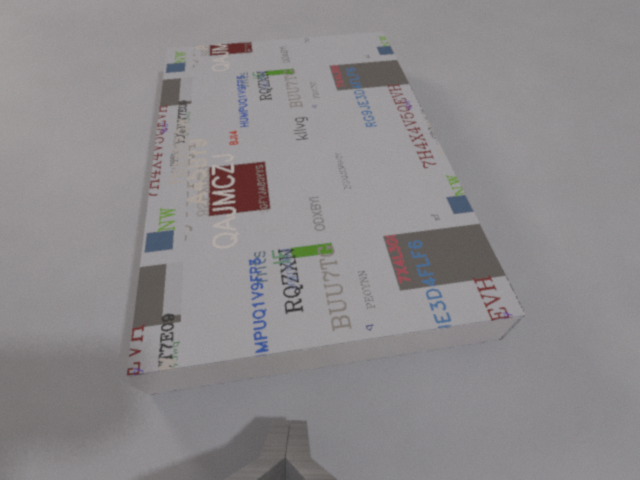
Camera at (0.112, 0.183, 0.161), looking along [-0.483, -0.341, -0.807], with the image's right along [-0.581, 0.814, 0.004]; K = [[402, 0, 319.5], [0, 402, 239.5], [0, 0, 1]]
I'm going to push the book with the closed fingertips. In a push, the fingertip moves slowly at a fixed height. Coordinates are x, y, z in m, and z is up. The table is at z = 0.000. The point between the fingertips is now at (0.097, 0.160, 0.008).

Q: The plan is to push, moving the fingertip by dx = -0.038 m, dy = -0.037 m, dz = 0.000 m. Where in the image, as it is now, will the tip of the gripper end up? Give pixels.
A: (276, 305)

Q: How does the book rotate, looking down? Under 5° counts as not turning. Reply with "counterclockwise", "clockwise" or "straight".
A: straight

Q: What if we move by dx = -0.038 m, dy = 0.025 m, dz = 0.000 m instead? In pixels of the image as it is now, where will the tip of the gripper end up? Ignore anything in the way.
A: (406, 392)

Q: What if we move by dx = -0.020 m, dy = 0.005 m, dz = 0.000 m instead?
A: (334, 402)

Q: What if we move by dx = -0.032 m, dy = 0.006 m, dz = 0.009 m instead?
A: (358, 367)
